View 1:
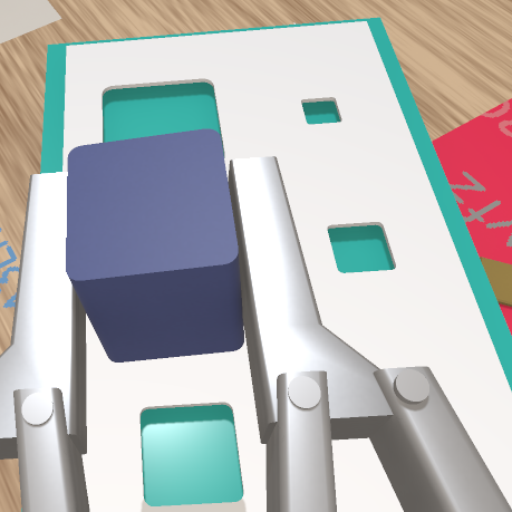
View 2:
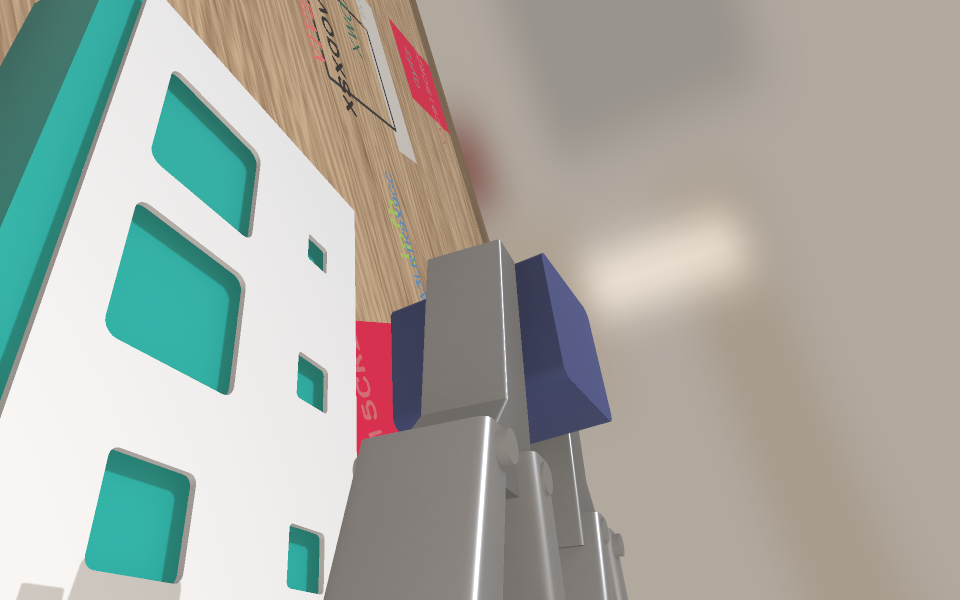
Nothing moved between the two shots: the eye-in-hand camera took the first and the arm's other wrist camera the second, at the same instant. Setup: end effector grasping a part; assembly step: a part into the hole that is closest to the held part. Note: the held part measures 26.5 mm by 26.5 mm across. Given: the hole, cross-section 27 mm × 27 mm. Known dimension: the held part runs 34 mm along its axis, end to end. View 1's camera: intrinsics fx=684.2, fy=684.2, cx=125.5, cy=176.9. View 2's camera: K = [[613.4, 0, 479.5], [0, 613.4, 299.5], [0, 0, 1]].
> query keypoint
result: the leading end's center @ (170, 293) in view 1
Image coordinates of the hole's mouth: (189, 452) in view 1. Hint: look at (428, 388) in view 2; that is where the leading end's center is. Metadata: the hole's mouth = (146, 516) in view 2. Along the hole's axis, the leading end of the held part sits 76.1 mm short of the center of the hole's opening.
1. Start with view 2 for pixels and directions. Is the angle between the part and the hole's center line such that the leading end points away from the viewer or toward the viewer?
away

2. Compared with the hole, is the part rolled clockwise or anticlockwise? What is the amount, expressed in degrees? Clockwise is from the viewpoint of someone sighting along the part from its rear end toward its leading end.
0 degrees

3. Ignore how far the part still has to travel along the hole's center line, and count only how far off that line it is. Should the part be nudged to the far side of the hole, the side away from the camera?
No

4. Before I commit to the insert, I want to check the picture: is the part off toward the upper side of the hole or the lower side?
It's off toward the upper side in the picture.

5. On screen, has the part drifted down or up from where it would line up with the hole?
Up
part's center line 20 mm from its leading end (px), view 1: (157, 242)
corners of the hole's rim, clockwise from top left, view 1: (139, 407), (231, 401), (245, 501), (144, 507)
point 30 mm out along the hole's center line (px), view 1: (189, 415)
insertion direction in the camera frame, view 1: [0.08, 0.62, 0.78]
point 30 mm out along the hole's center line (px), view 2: (251, 485)
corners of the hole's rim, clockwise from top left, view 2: (110, 444), (197, 475), (181, 585), (81, 568)
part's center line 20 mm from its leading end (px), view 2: (514, 359)
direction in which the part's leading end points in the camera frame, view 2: [-0.88, 0.33, 0.33]
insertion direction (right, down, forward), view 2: [-0.92, 0.31, 0.25]
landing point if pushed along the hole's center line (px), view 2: (144, 476)
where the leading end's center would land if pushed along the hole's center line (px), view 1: (177, 421)
